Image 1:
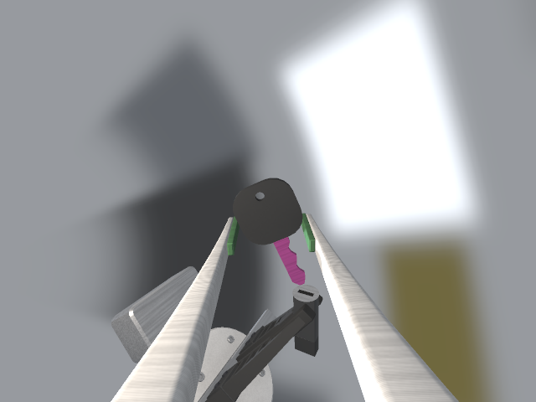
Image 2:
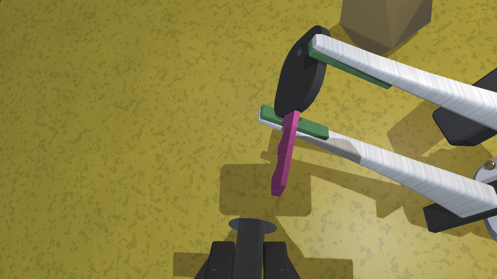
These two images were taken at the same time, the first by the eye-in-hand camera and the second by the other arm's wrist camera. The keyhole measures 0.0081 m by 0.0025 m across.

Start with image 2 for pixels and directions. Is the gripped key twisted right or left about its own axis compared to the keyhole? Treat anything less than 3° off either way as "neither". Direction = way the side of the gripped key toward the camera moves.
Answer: Right

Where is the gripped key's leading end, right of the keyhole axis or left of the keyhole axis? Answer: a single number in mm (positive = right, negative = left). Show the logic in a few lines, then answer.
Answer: Tip at (275,195), keyhole at (252,226)
Gap along the axis ≈ 9.7 mm
Pushed straight in, it lands at (273,228)
Its miss has a component of 21.3 px right
Scale that way ≈ 3.66 px/mm
Offset = 21.3 / 3.66 = 5.8 mm
Answer: +5.8

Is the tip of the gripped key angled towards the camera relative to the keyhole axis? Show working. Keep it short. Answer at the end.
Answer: Tip at (275,195)
50 mm back along its center line: (305,45)
If it were straight, that would be at (282,75)
The difference has a component of 37.0 px towards the camera
At about 2.19 px/mm, that's 37.0 / 2.19 = 16.9 mm
Its back end leans asin(16.9 / 50) = 20° that way, so its tip points away from the camera
Answer: No

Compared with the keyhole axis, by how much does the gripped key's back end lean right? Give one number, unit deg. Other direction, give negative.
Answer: +7
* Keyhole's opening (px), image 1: (305,293)
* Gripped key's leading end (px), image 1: (302,283)
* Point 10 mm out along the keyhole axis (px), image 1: (305,276)
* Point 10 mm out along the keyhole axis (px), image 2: (255,193)
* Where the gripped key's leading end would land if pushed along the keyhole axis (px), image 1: (302,300)

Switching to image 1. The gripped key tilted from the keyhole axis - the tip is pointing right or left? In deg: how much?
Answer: Right, 21°

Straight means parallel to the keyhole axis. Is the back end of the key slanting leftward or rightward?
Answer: It slants leftward.
